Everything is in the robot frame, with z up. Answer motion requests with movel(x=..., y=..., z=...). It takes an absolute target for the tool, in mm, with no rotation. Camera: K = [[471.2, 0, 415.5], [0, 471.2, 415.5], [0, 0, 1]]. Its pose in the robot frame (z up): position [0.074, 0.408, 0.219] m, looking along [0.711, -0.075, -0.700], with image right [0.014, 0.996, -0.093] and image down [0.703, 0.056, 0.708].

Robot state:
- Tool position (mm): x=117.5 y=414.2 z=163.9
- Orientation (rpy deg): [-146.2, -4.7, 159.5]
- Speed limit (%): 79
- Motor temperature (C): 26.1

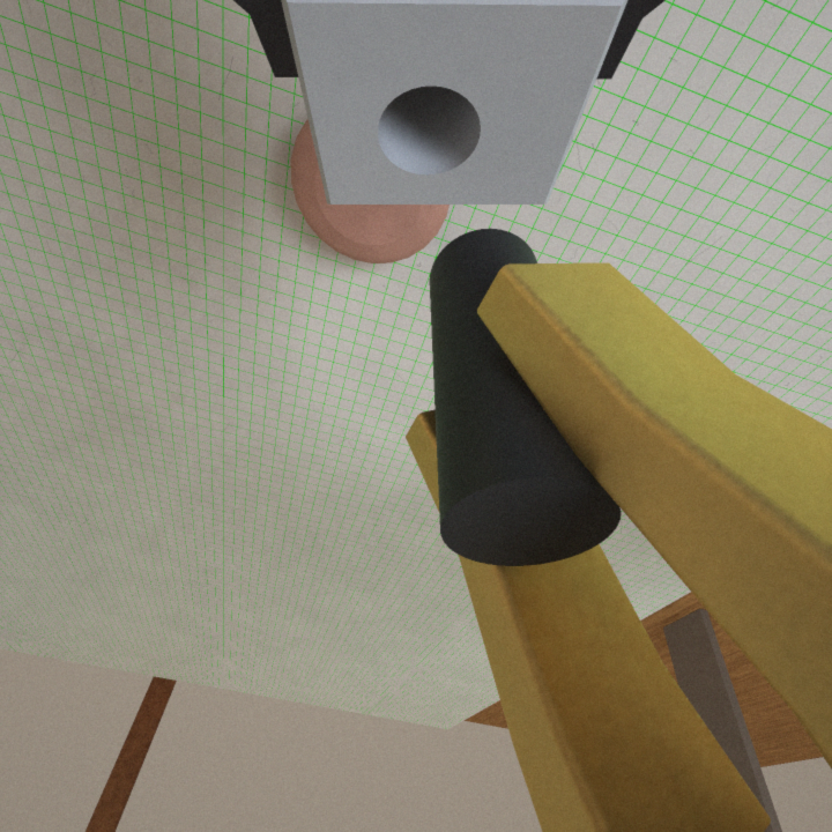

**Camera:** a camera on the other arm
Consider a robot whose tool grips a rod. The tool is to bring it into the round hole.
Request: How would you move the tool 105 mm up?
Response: movel(x=117.5, y=414.2, z=268.9)
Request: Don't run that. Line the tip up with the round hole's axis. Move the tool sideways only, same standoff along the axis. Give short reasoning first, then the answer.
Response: Now at x=117.5 y=414.2 z=163.9
Move by x=-2.6 y=-9.1 z=2.3
x: 117.5 - 2.6 = 114.9
y: 414.2 - 9.1 = 405.1
z: 163.9 + 2.3 = 166.2
Answer: movel(x=114.9, y=405.1, z=166.2)
